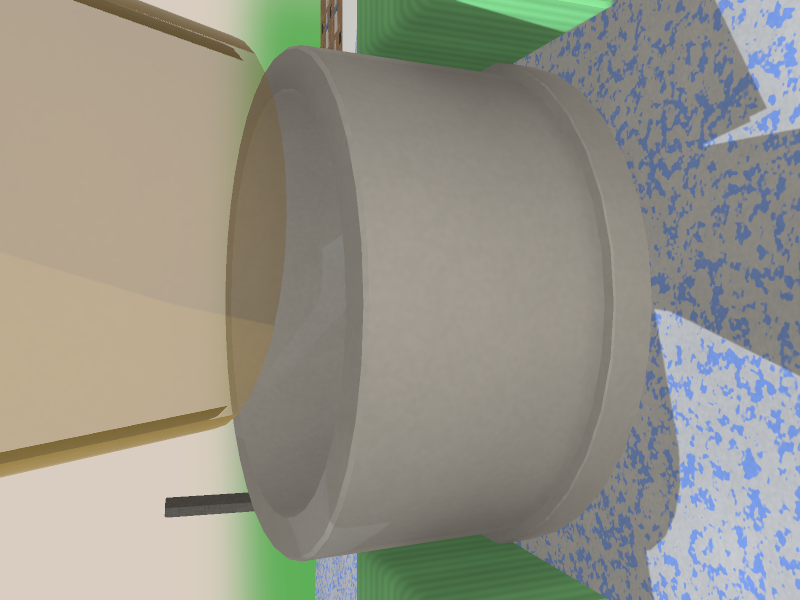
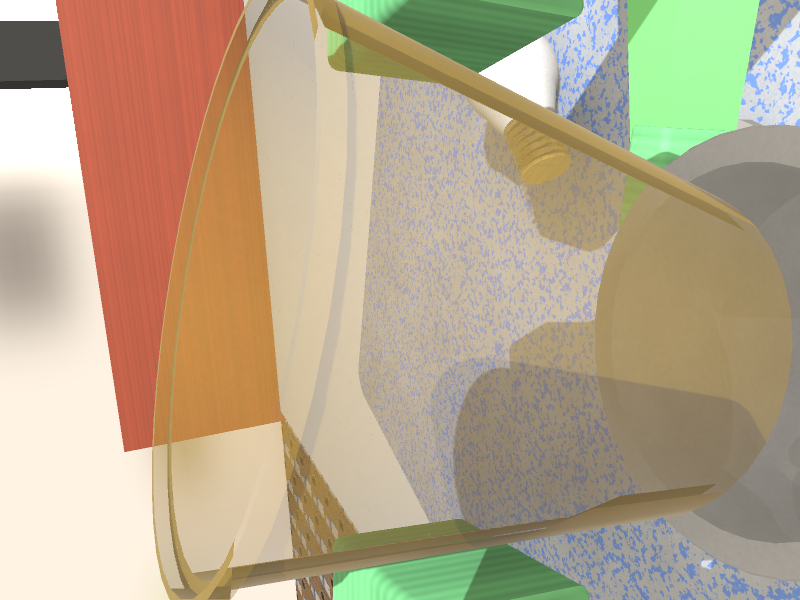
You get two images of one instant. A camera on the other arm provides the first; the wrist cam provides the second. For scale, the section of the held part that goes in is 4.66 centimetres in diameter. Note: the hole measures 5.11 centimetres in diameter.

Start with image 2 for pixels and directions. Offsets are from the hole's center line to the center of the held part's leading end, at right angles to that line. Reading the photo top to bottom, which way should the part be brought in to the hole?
Toward the bottom
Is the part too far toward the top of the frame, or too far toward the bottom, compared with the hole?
Too far toward the top
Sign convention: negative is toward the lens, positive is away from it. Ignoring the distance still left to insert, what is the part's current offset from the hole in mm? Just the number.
8.6
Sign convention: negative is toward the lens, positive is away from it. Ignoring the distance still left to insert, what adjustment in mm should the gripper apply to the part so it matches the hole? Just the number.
-8.6
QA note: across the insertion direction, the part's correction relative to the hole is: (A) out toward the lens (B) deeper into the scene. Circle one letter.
A
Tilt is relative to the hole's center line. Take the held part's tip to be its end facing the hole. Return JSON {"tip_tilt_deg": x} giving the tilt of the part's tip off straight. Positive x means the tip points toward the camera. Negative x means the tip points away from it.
{"tip_tilt_deg": -2.4}
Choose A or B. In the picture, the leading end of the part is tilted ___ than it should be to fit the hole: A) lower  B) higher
A
